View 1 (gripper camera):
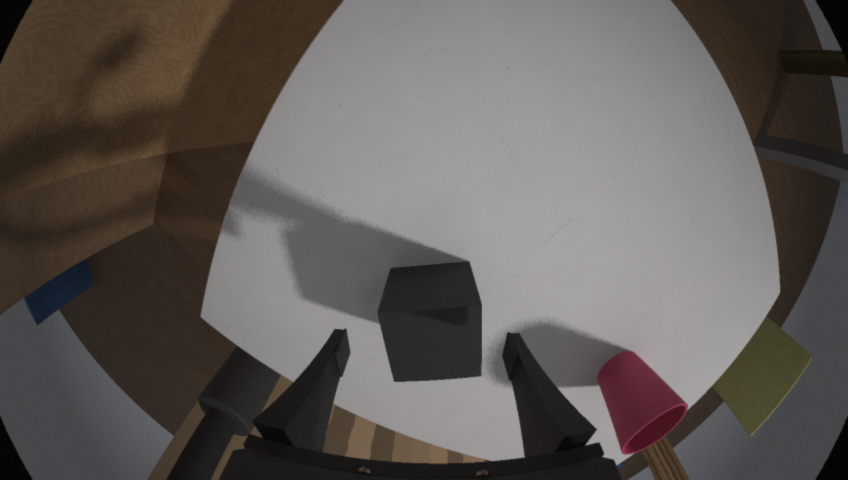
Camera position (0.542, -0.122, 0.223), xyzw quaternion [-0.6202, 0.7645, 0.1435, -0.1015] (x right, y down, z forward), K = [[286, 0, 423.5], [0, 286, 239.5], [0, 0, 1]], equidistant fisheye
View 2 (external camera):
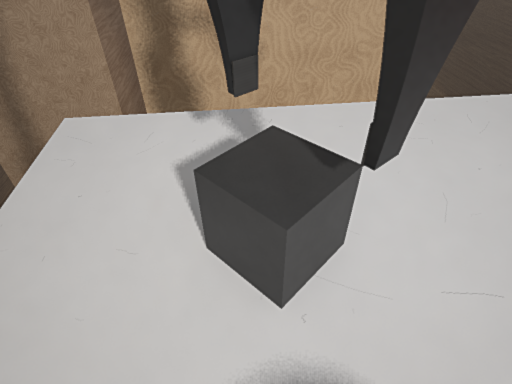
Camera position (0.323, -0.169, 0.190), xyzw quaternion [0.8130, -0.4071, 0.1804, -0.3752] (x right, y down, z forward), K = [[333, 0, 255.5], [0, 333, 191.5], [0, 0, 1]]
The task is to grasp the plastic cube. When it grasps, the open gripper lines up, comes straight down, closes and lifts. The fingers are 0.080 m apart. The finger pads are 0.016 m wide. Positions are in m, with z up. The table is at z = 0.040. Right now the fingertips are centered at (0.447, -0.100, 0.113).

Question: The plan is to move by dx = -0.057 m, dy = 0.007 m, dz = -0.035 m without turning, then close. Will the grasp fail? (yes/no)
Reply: yes

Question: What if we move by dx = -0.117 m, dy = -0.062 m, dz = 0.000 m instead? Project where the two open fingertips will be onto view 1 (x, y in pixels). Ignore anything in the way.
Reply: (487, 440) and (582, 426)

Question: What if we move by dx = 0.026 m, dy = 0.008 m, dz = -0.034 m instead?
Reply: (337, 271) and (475, 274)

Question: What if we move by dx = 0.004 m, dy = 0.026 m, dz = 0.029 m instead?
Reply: (283, 375) and (458, 391)

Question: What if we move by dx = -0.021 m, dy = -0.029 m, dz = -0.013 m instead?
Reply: (414, 347) and (548, 344)

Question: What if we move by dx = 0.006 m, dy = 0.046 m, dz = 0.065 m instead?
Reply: (216, 425) and (405, 466)

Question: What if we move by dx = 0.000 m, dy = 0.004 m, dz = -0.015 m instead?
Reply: (348, 324) and (491, 328)

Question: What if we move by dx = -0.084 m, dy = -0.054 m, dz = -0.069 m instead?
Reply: (463, 353) and (551, 348)
